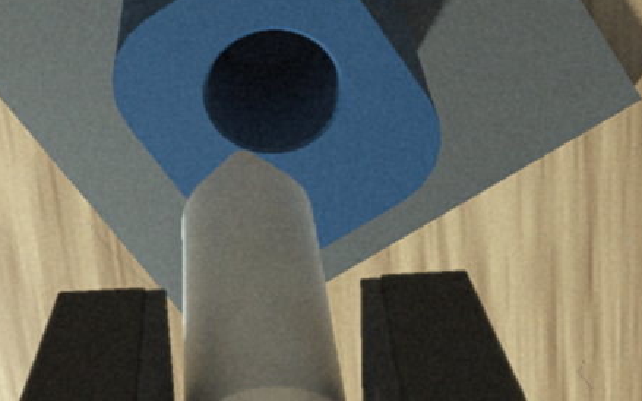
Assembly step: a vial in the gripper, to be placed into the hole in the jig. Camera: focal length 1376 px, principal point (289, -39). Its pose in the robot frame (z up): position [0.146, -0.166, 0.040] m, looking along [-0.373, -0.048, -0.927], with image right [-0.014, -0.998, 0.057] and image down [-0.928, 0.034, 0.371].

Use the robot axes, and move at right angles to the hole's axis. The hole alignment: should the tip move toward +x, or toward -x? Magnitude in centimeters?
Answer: 0.0 cm

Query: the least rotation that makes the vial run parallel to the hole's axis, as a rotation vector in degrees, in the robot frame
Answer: [-1, -1, 0]

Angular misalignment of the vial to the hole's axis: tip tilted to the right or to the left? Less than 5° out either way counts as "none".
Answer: none

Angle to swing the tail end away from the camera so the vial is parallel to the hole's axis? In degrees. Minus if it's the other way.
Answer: 1

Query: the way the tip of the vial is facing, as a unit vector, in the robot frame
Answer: [-0.02, 0.02, -1.00]

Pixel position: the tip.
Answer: (242, 163)

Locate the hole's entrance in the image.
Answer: (273, 91)

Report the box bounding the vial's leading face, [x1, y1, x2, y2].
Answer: [227, 150, 257, 177]

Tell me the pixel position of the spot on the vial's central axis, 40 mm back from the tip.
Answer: (260, 361)

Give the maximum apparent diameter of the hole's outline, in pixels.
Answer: 134 px

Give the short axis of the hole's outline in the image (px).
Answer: 119 px

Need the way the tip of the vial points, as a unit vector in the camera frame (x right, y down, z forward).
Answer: [-0.08, -0.36, 0.93]

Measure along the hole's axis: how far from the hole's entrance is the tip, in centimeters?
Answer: 1.9 cm

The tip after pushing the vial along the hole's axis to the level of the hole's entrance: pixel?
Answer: (239, 95)
